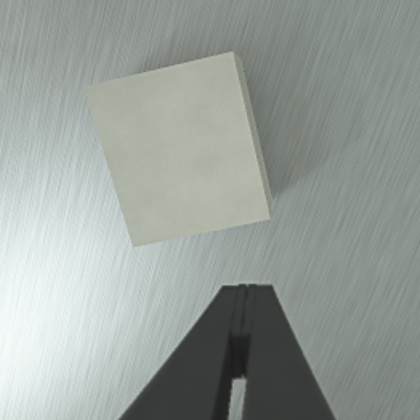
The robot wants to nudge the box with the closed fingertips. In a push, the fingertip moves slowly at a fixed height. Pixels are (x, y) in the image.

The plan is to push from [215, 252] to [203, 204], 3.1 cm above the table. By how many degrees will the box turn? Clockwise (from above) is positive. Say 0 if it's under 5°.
0

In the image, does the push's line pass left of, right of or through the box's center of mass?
Through it

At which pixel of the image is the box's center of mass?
[189, 149]

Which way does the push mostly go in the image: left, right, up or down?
up
